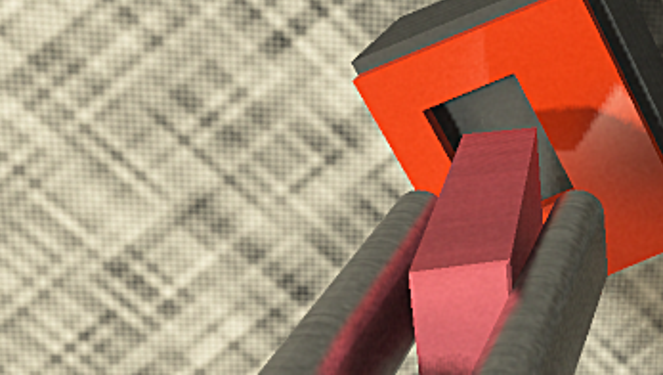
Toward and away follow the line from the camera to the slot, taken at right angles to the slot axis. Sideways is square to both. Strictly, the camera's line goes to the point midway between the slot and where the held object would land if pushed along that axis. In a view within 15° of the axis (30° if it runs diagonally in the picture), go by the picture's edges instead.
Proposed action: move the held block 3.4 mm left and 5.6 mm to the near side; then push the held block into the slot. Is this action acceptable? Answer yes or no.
No. That move goes the wrong way. Tilt the held block's rear end 5° left and 5° to the far side, pivoting on its tip. Roll it 21° counterclockwise, as seen from its rear end. Shift the held block 3.4 mm left and 5.6 mm to the far side. Then guide it straight in.
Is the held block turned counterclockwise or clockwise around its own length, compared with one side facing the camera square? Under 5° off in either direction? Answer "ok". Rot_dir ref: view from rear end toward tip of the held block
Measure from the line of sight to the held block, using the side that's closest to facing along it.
counterclockwise
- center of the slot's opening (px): [501, 153]
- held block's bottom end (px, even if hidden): [504, 186]
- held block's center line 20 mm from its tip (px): [489, 247]
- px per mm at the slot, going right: 5.0
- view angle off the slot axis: 30°
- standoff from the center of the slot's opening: 19.4 mm
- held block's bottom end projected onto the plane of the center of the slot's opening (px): [527, 136]
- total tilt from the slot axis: 7°
